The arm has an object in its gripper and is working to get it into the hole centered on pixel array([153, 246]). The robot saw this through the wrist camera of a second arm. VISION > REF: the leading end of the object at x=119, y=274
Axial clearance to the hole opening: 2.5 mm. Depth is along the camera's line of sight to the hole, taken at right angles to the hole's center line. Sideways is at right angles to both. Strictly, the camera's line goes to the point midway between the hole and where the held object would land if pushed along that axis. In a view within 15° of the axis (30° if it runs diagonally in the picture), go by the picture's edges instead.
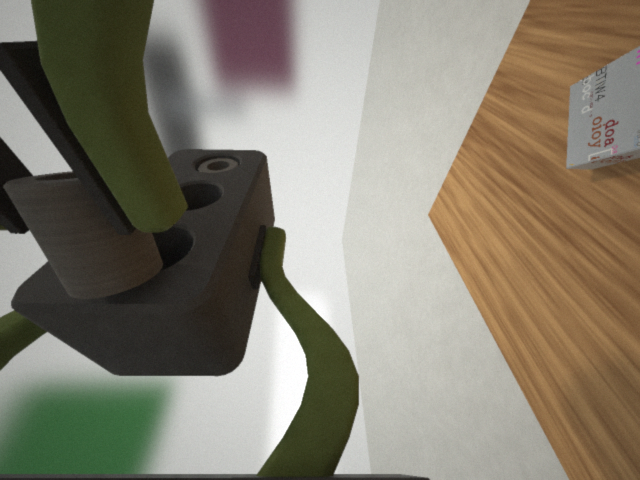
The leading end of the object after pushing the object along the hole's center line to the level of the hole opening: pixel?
x=125, y=282

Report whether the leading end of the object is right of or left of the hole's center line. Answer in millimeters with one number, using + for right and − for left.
-8.8

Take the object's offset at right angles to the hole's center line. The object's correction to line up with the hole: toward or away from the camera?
Away

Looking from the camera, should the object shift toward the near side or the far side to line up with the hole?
Far side

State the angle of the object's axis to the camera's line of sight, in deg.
66.2

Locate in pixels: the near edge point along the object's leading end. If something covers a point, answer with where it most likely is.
x=129, y=289

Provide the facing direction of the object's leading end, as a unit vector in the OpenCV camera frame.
[0.02, 0.90, 0.44]

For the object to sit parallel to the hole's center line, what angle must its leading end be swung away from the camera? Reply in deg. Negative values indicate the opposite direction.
13.1

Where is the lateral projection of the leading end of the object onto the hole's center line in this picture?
x=149, y=239

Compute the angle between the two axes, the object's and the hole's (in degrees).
16.6
